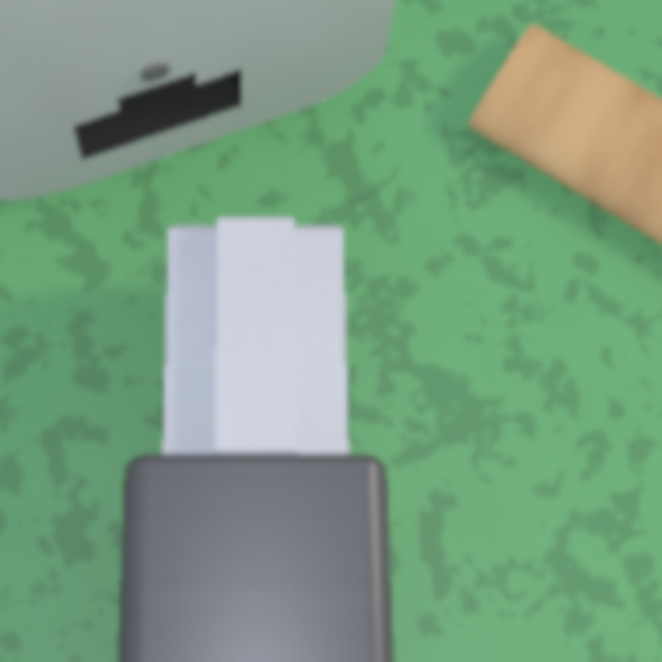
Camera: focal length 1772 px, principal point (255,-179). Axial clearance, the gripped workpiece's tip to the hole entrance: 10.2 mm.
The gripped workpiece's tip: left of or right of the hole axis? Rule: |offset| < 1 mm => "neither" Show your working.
Tip at (255,239), hole at (160,115)
Gap along the axis ≈ 10.2 mm
Pushed straight in, it lands at (206,105)
Its miss has a component of 47.0 px right
Scale that way ≈ 14.2 px/mm
Offset = 47.0 / 14.2 = 3.3 mm
So: Right

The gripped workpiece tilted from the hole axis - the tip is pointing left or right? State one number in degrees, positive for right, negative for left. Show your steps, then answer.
Tip at (255,239)
20 mm back along its center line: (255,552)
If it were straight, that would be at (362,532)
The difference has a component of 108.0 px left
At about 15.95 px/mm, that's 108.0 / 15.95 = 6.8 mm
Its rear end leans asin(6.8 / 20) = 20° that way, so its tip points right
So: 20

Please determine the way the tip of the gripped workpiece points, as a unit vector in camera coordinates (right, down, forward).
[0.00, -0.87, 0.49]

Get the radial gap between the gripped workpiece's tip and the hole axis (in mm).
3.6 mm
